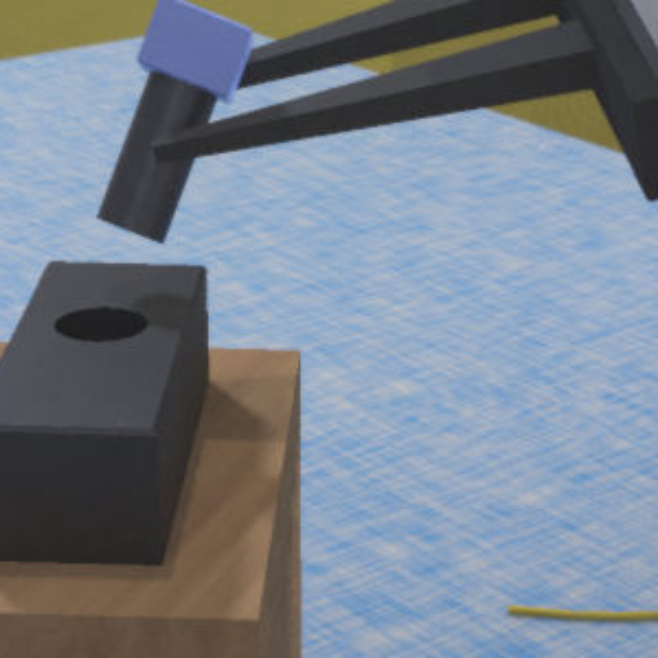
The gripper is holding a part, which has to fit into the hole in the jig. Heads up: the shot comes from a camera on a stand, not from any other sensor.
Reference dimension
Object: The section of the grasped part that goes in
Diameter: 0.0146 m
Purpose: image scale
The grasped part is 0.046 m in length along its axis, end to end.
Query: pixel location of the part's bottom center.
(129, 231)
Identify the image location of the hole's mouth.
(101, 324)
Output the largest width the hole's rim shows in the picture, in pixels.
94 px
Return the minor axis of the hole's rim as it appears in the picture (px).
34 px
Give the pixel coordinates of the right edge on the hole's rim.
(148, 322)
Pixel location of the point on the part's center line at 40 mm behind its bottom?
(198, 45)
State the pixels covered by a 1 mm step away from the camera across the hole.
1.8
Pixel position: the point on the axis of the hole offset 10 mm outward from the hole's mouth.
(98, 276)
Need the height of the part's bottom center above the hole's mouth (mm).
12.6 mm
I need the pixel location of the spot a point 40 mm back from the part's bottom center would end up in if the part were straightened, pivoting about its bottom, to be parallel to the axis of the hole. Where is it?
(121, 35)
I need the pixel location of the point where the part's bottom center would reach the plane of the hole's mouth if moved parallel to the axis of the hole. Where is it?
(132, 289)
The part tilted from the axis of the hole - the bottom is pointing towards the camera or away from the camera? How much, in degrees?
Towards, 18°
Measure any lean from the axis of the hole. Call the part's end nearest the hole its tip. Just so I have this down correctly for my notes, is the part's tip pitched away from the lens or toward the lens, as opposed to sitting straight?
Toward
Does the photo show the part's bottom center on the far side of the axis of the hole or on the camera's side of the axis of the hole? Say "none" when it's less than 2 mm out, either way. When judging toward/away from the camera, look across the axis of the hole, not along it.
Far side
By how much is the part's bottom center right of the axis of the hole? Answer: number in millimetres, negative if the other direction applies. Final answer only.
6.6
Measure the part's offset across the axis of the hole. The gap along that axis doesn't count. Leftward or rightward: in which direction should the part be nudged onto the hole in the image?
Leftward
